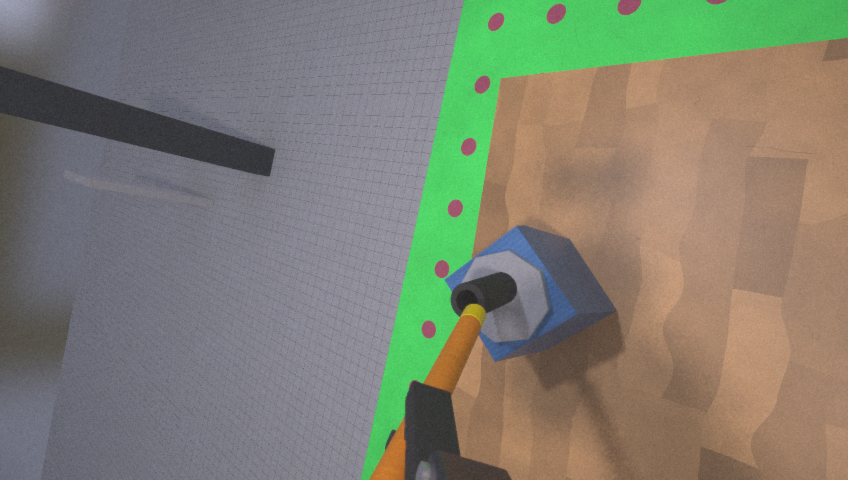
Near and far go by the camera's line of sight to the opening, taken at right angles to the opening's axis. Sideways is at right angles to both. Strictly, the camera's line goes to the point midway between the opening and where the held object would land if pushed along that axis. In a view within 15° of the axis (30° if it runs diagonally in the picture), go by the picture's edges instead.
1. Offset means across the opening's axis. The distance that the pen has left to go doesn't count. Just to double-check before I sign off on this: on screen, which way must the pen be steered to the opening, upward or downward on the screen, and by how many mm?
Upward, 7 mm

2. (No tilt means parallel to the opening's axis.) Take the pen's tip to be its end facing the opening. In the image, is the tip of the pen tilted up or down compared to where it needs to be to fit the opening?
up

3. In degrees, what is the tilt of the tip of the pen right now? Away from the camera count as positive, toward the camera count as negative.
+4°

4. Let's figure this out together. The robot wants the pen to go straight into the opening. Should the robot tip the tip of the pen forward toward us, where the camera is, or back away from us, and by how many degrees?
Forward toward us, 4 degrees.

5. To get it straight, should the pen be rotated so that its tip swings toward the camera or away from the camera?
Toward the camera

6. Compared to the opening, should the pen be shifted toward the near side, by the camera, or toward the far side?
Toward the far side, 7 mm.
